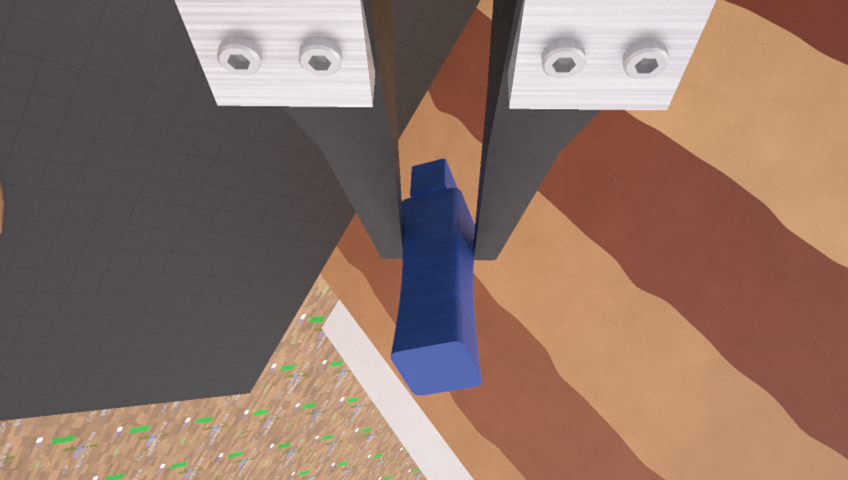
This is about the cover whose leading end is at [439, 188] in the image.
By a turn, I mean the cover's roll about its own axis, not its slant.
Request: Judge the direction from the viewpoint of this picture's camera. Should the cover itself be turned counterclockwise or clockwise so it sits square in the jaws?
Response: clockwise
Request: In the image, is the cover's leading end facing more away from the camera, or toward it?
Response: away
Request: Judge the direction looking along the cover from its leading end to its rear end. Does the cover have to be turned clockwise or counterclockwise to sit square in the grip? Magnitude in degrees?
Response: counterclockwise, 19 deg
